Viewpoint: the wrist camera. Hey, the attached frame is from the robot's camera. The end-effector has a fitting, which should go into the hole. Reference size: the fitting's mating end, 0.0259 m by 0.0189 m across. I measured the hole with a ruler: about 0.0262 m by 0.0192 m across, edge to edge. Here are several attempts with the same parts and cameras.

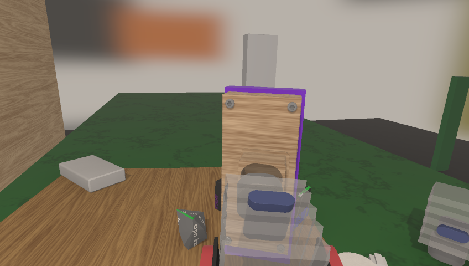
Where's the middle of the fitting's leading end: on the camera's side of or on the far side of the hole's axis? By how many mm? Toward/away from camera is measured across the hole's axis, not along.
0.0 mm
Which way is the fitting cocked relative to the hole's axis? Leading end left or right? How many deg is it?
14° left
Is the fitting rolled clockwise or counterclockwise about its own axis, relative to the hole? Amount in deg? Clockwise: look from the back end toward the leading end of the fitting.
5° clockwise
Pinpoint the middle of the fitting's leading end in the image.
[259, 185]

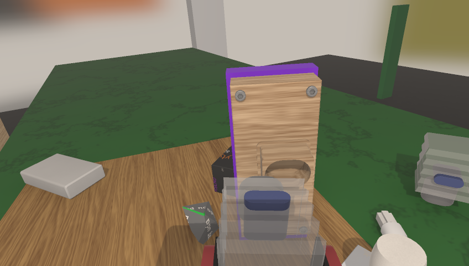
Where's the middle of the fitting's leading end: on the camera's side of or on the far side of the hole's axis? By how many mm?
6.2 mm to the far side
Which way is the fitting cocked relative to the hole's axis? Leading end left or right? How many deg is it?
1° right
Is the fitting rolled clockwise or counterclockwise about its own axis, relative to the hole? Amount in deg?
4° clockwise
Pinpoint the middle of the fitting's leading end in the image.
[260, 188]

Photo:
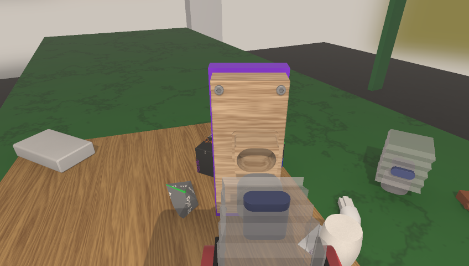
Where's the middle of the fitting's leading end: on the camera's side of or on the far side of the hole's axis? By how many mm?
0.0 mm
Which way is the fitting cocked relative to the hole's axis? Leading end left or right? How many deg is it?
0°
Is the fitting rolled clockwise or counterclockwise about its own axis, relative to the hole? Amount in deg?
0°
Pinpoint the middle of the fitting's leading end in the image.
[259, 185]
